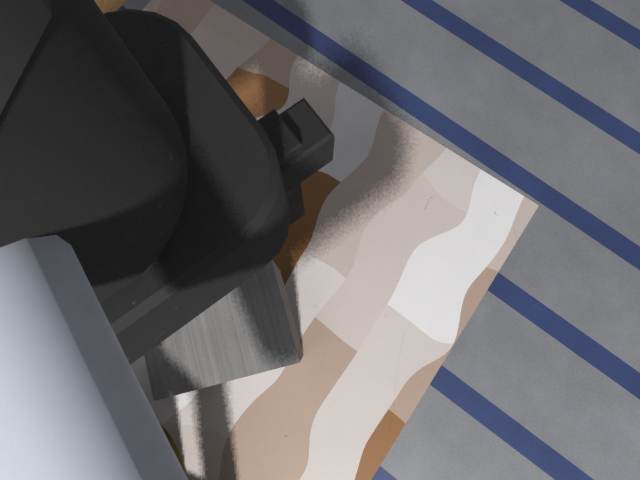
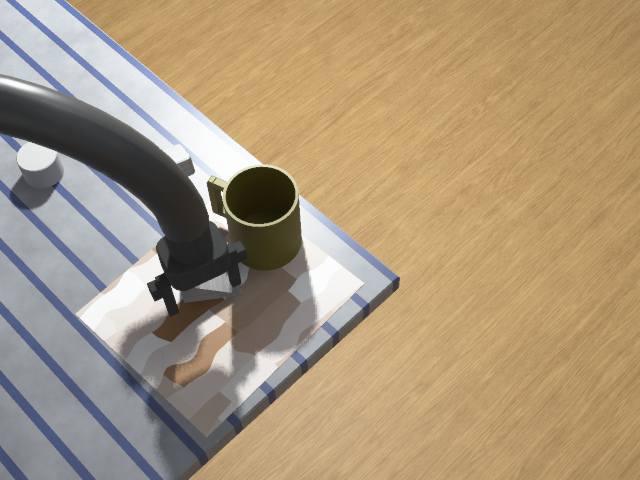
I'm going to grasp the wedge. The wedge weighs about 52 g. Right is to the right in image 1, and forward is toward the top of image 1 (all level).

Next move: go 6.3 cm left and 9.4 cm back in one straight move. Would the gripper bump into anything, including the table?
Yes
